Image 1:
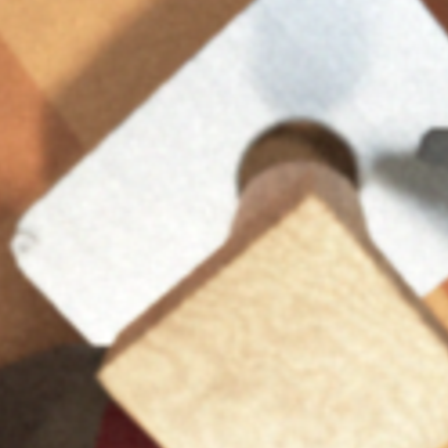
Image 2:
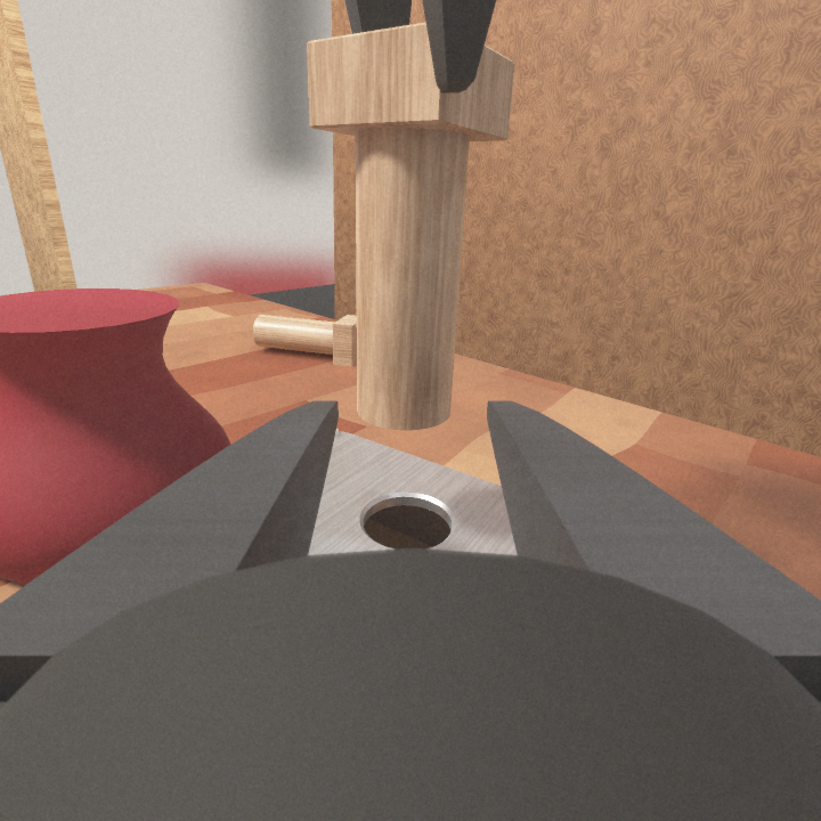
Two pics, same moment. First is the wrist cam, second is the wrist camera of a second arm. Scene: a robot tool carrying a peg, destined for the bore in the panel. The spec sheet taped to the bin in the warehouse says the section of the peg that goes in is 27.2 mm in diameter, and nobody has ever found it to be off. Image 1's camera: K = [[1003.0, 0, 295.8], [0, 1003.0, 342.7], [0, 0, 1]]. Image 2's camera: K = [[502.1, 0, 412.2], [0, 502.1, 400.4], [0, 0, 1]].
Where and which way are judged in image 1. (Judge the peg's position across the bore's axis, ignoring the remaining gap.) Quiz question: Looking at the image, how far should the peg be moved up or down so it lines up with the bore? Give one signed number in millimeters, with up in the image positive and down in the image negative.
+3.1 mm

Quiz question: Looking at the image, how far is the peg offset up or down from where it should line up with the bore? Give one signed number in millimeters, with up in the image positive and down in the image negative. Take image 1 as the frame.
-3.1 mm
